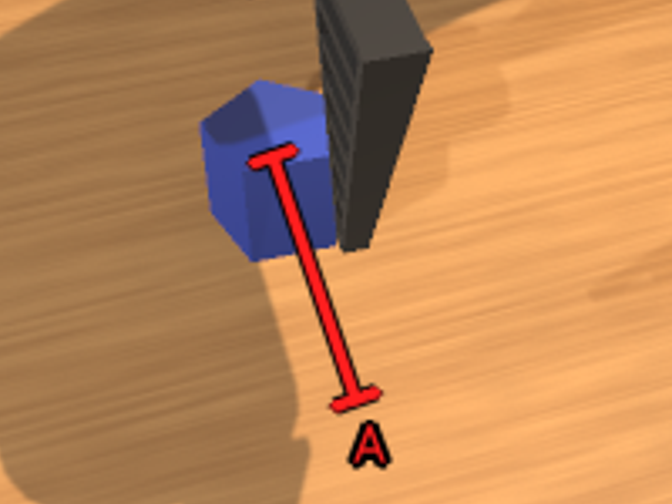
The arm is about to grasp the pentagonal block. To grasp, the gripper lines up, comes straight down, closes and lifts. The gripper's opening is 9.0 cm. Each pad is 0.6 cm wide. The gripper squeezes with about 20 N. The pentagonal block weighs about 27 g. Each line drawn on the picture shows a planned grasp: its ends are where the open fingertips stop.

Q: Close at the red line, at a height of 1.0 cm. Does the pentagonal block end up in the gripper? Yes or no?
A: No
